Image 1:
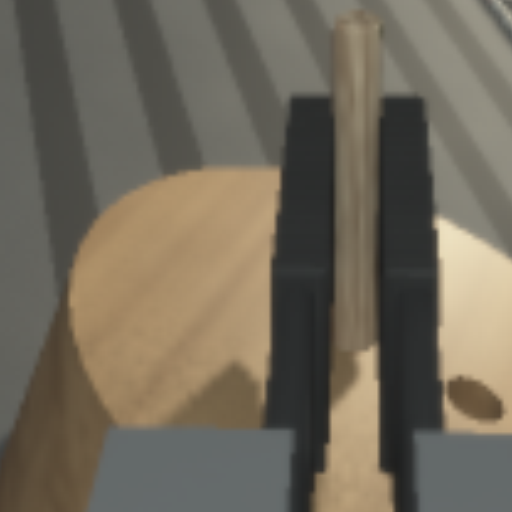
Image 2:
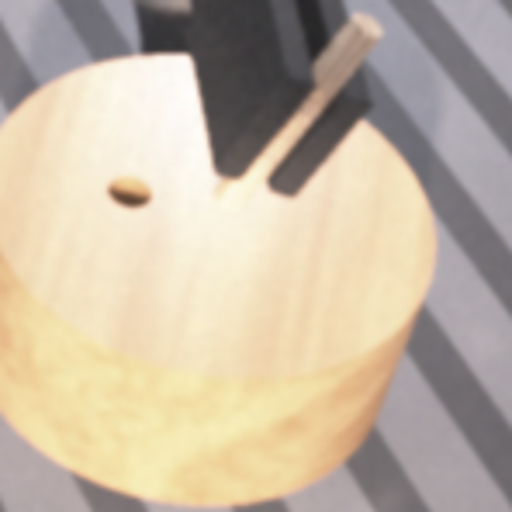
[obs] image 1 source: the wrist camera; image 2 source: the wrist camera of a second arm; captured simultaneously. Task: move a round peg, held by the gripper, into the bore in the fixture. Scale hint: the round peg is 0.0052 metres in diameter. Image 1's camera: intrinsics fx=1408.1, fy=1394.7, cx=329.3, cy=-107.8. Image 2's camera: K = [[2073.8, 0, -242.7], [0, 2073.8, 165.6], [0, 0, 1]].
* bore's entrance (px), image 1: (474, 399)
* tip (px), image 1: (354, 340)
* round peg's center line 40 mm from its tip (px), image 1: (358, 20)
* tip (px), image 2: (225, 201)
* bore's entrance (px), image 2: (129, 192)
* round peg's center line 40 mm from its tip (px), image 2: (367, 26)
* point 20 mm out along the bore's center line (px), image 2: (150, 101)
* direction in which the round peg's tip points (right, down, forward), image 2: [-0.37, 0.65, 0.66]
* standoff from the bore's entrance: 0.9 mm
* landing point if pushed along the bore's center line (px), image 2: (224, 205)
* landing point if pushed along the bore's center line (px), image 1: (351, 346)

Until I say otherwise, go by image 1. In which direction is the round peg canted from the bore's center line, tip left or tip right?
right

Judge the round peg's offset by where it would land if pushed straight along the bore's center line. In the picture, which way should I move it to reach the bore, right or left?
right
